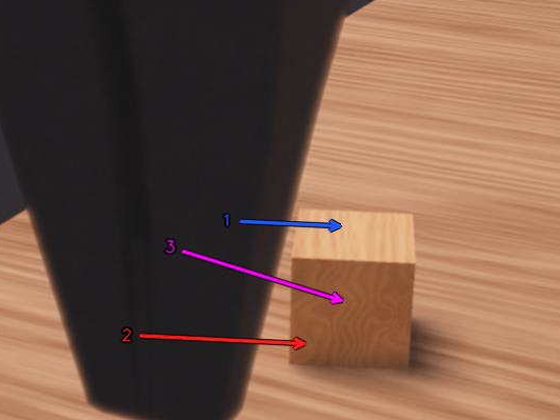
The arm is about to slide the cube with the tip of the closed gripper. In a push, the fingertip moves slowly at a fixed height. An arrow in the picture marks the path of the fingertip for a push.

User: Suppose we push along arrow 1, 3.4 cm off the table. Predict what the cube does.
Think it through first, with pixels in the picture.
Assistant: The push goes from [241, 221] to [339, 226].
In the picture, it goes mostly right.
The center of mass is at [352, 287]. Projected to the push's height, it's at [354, 248].
The push's line passes above the center of mass.
Pushing right, above the center of mass, turns it clockwise.
Answer: It slides, and turns clockwise by about 35° (seen from above).
